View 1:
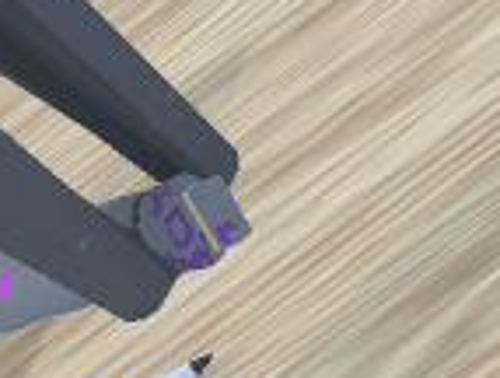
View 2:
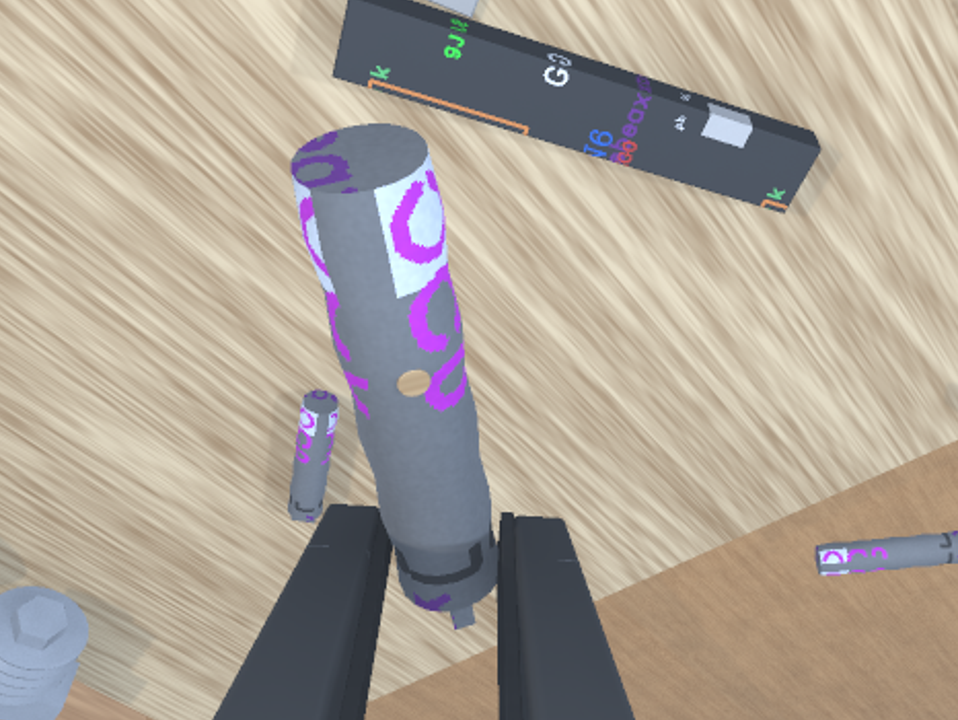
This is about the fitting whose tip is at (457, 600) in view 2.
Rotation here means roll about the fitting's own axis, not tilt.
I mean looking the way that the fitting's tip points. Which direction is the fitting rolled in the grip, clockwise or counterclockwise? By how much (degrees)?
Counterclockwise, 17°
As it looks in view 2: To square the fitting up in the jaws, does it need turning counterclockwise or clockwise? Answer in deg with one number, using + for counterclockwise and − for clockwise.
-17
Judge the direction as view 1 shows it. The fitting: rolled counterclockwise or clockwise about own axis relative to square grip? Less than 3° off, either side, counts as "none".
Clockwise
